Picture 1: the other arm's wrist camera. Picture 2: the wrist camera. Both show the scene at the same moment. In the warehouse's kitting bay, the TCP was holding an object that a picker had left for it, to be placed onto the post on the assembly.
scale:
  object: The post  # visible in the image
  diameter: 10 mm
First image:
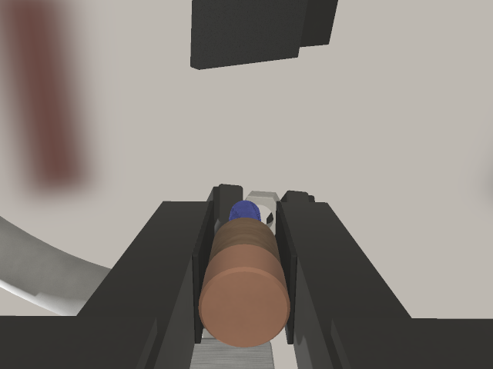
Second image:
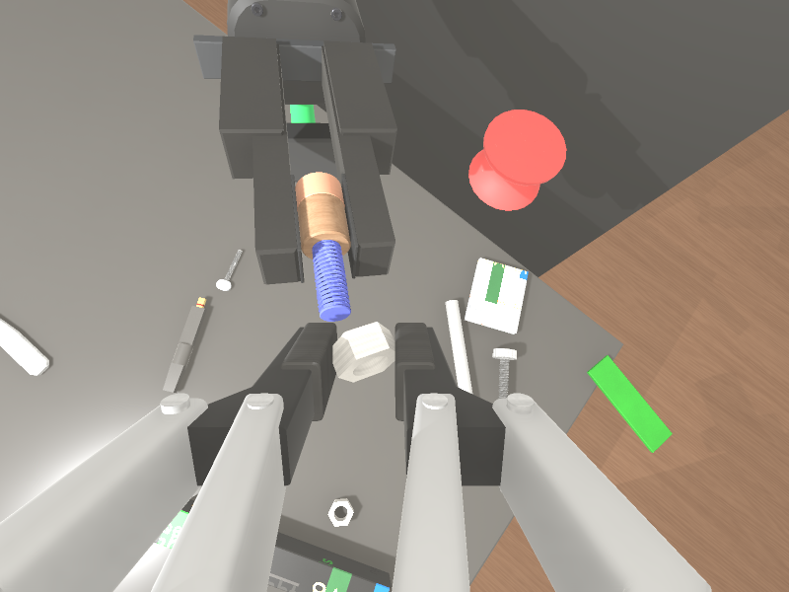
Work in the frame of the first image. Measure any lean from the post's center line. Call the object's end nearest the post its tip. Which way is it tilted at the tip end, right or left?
left
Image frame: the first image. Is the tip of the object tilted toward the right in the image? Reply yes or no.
no
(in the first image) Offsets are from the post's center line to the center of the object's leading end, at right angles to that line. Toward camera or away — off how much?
6.0 mm away from the camera.
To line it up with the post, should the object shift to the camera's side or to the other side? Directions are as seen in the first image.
the camera's side
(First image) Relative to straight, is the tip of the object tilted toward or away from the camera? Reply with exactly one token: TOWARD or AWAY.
TOWARD
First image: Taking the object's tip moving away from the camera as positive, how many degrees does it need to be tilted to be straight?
3°
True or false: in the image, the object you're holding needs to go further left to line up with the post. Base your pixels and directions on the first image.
True
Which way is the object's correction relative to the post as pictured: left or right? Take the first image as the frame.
Left
